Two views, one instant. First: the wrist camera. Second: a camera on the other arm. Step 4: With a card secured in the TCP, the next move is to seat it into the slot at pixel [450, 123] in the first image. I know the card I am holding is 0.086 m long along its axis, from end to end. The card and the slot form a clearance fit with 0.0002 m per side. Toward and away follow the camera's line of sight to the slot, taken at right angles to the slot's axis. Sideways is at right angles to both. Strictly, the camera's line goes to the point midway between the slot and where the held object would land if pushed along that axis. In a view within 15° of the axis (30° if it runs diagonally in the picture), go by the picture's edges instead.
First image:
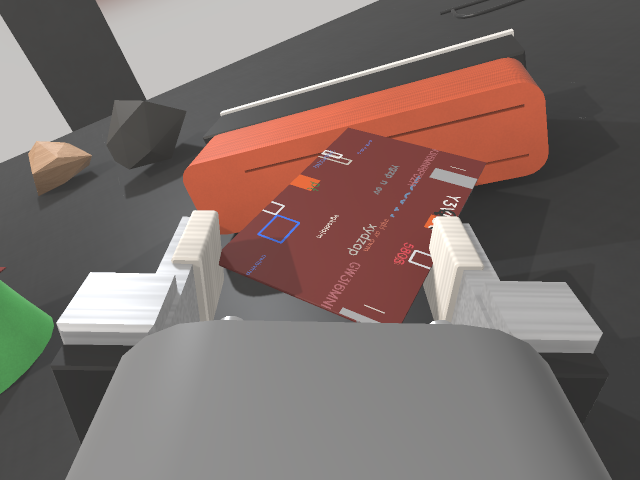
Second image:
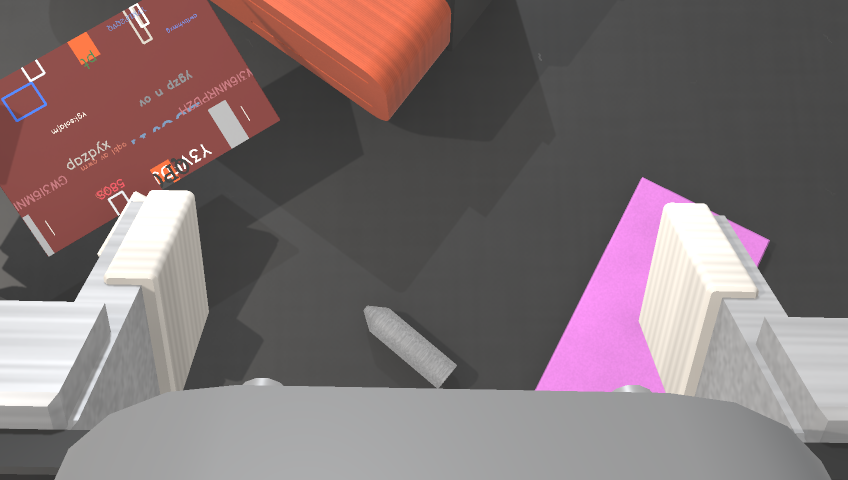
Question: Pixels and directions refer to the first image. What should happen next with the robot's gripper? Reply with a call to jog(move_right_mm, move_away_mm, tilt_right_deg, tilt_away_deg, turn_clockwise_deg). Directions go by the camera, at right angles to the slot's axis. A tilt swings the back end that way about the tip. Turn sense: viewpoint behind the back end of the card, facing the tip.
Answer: jog(14.6, 0.2, 21, -1, -20)
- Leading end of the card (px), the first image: x=413, y=144
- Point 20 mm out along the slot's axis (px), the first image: x=454, y=143
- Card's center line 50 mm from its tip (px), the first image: x=355, y=218
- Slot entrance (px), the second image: x=302, y=37
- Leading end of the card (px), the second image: x=236, y=47
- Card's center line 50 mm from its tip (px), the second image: x=100, y=126
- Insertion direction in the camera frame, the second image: [0.60, -0.79, 0.16]
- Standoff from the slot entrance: 1.6 cm
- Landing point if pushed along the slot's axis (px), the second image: x=267, y=11
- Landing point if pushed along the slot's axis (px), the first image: x=413, y=128
